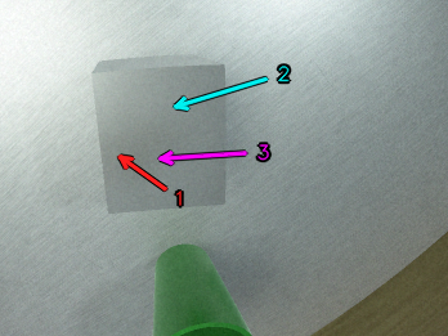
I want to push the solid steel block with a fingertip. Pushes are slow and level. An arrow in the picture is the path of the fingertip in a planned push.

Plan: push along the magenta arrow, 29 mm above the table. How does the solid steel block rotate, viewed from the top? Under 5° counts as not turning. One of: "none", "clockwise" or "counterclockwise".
clockwise
